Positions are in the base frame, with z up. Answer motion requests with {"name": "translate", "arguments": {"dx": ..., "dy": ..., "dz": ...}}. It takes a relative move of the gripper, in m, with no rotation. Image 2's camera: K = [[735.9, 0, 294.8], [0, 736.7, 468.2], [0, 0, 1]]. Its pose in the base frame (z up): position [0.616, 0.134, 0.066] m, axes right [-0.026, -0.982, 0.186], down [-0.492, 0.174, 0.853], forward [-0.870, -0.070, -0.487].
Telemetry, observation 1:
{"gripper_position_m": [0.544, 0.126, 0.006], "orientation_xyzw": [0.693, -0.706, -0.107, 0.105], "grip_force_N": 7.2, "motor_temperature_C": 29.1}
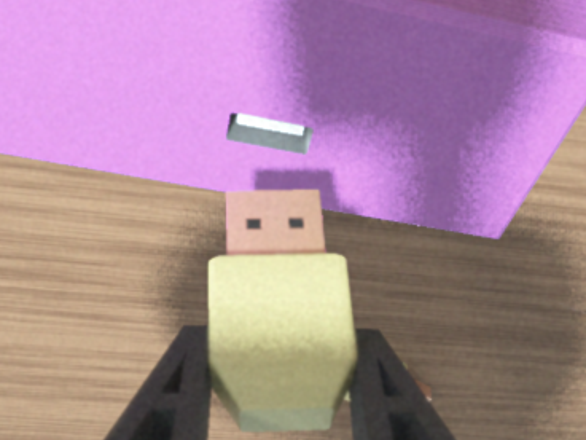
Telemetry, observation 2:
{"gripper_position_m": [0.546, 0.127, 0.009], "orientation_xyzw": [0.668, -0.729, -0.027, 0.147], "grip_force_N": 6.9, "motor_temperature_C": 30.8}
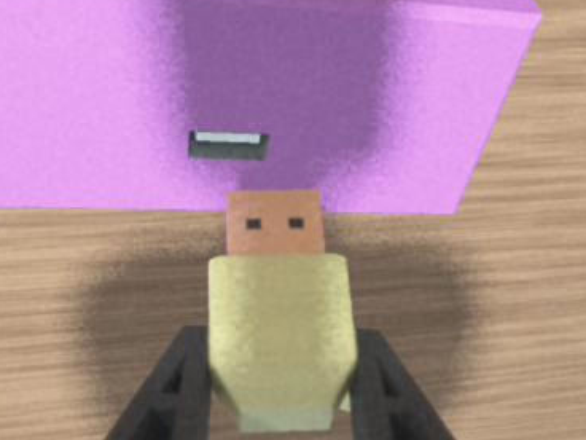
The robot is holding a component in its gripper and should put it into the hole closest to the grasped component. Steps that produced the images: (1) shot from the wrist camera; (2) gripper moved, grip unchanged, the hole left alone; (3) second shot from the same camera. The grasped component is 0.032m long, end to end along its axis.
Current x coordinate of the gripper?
0.546 m
